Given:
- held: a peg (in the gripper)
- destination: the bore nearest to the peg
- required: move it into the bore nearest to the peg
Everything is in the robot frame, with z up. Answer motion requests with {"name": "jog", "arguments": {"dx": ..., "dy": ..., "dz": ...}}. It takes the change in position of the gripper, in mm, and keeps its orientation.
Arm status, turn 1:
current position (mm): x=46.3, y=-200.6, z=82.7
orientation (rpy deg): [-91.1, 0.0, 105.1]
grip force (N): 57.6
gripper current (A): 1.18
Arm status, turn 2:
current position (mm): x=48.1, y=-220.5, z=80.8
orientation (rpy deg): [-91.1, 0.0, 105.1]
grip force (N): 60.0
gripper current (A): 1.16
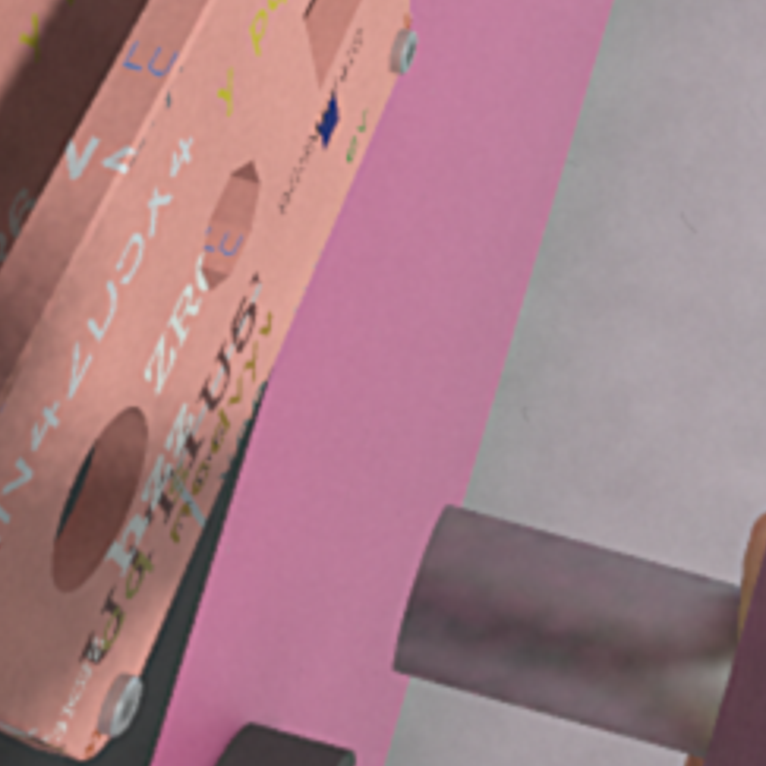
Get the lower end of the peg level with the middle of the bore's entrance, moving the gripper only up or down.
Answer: {"name": "jog", "arguments": {"dx": 0.0, "dy": 0.0, "dz": -28.1}}
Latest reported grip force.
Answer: 60.0 N
